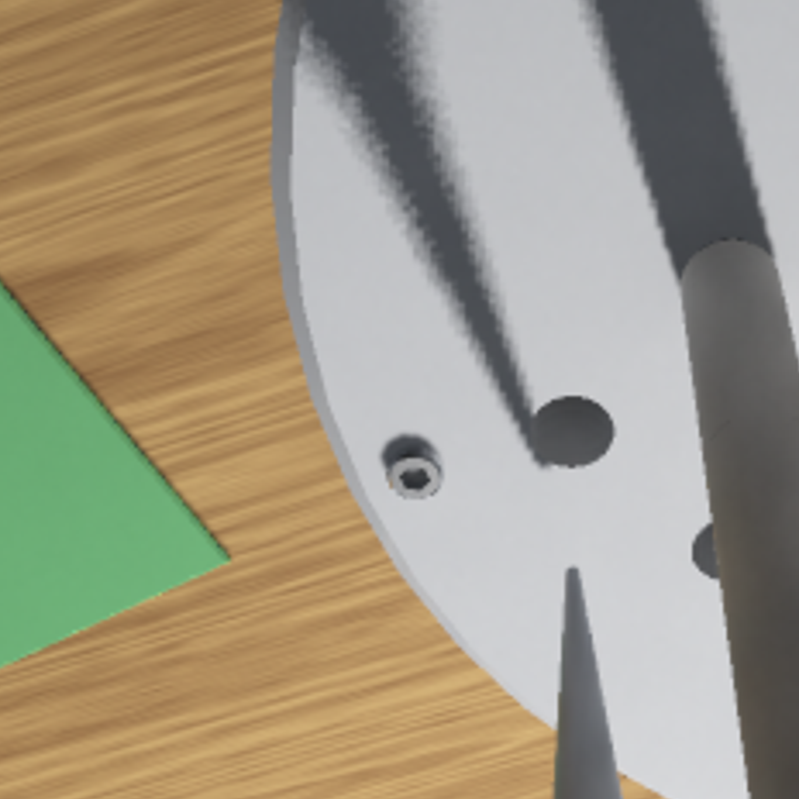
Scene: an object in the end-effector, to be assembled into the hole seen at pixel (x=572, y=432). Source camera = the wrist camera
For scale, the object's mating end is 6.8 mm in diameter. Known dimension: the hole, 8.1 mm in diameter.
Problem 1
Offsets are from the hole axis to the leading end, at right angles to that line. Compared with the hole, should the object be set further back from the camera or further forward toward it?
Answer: Further forward
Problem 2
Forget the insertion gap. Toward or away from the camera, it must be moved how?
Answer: Toward the camera
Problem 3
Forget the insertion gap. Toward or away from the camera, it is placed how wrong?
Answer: Too far away from the camera
